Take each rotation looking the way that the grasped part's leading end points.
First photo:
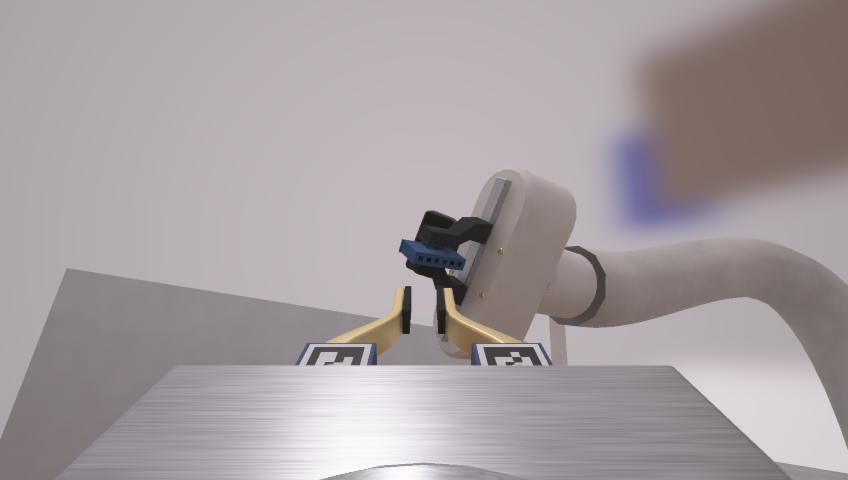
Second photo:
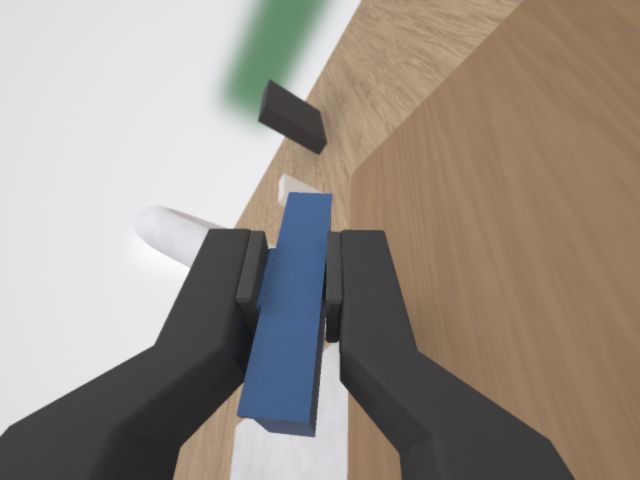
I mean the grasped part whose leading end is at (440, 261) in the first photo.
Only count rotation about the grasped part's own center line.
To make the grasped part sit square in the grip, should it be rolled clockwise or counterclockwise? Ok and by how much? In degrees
4 degrees counterclockwise
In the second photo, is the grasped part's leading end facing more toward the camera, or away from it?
Away
